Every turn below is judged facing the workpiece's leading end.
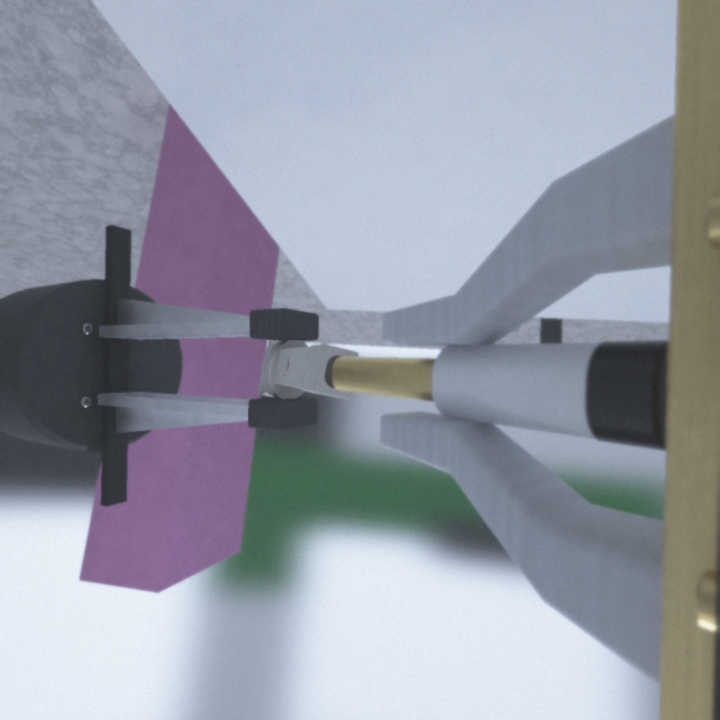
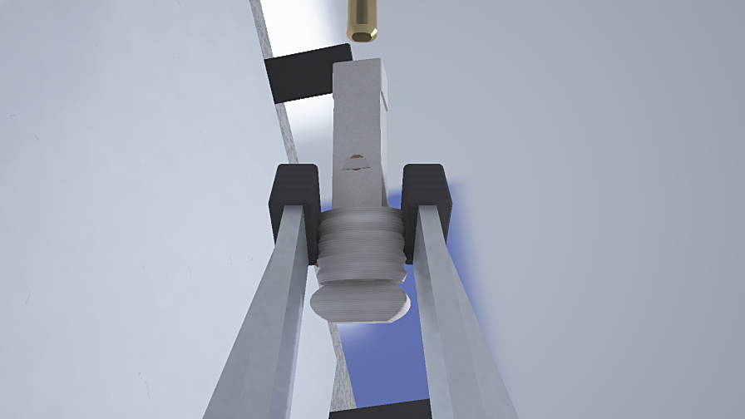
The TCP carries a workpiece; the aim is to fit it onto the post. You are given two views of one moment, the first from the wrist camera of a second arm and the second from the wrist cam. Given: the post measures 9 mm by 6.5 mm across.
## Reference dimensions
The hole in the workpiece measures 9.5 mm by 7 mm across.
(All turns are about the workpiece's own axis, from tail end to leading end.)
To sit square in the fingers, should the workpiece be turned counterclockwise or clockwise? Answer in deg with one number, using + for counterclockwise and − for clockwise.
+11.4
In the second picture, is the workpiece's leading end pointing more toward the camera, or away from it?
Away
